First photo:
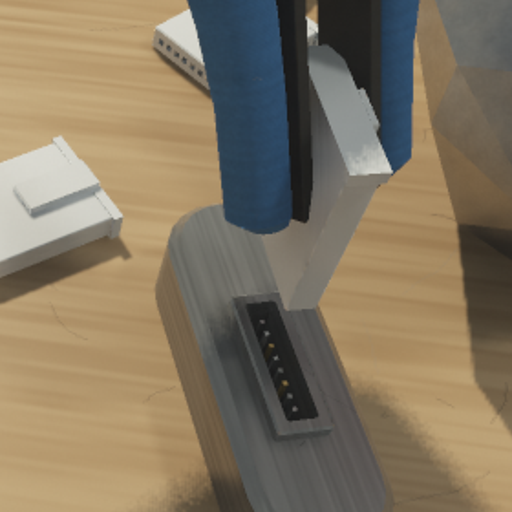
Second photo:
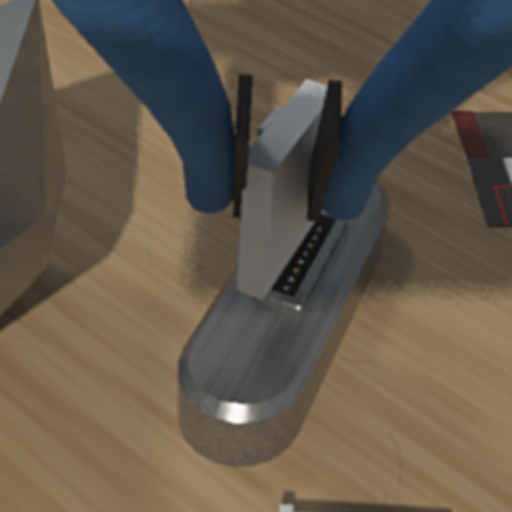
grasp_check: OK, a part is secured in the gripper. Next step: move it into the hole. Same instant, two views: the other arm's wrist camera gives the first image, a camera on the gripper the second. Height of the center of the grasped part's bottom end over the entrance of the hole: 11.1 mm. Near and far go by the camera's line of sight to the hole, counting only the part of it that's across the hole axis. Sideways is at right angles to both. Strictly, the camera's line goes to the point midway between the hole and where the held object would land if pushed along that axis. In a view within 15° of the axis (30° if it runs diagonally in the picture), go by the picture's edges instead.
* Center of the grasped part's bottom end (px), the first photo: (281, 253)
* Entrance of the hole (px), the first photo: (280, 358)
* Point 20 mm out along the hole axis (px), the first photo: (321, 279)
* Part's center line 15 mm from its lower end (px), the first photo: (310, 184)
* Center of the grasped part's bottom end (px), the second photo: (278, 252)
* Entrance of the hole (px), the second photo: (303, 252)
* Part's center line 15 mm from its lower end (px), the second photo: (284, 189)
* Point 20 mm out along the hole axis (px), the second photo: (311, 173)
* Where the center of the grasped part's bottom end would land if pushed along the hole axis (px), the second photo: (275, 295)
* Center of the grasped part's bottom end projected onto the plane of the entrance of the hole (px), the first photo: (262, 297)

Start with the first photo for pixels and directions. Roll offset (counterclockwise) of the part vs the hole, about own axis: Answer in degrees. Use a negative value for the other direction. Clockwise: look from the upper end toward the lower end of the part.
-3

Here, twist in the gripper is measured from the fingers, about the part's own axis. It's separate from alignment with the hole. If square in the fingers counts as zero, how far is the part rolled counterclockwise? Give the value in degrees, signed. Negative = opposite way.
-25

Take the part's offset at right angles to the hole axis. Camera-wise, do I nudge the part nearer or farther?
nearer
